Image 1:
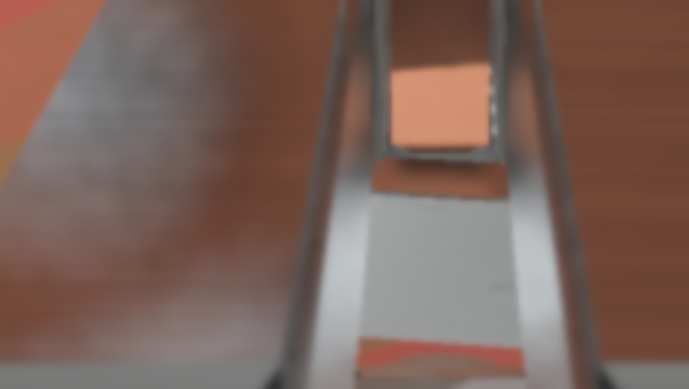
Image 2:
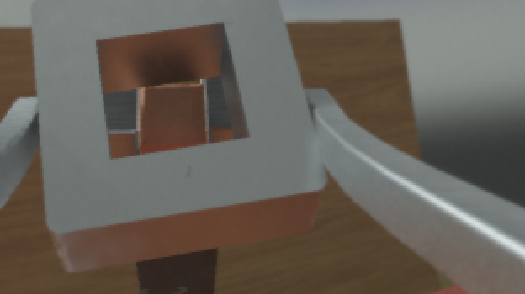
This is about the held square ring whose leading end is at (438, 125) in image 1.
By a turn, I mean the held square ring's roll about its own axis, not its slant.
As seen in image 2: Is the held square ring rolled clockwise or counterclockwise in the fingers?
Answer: Counterclockwise
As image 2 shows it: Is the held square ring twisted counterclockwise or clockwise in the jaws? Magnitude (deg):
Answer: Counterclockwise, 8°
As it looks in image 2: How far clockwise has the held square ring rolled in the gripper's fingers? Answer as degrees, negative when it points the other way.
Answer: -8
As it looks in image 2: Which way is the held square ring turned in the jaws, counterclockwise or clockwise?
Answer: Counterclockwise
